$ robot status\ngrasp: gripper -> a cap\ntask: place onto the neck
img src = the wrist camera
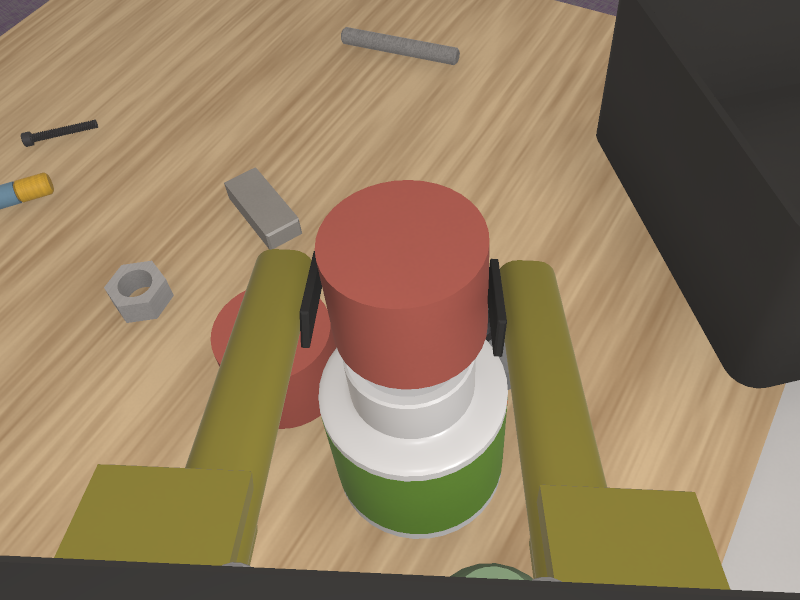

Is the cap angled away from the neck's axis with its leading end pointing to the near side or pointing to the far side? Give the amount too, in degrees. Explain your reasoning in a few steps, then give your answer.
If it were straight, the cap would be seen about 35° from end-on
It's seen about 37° from end-on
Its tail end leans 37 - 35 = 2° to the far side, so its leading end points to the near side
So: near side, 2 degrees
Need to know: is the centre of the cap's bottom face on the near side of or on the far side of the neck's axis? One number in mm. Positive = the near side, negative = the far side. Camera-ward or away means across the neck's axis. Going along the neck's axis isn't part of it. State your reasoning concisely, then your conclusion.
Leading end at x=410, y=324, neck at x=408, y=348
Gap along the axis ≈ 9.2 mm
Pushed straight on, it lands at x=412, y=345
Its miss has a component of 2.7 px to the far side
Scale that way ≈ 3.35 px/mm
Offset = 2.7 / 3.35 = 0.8 mm
So: -0.8
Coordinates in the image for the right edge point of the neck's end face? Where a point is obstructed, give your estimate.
x=472, y=342
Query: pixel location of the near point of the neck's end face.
x=413, y=404
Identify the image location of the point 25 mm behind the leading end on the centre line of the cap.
x=403, y=255
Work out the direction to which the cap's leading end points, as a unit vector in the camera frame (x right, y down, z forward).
[0.07, 0.62, 0.78]
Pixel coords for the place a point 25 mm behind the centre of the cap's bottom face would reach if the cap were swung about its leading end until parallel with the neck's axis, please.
x=403, y=258
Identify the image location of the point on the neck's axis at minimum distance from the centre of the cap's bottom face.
x=406, y=327
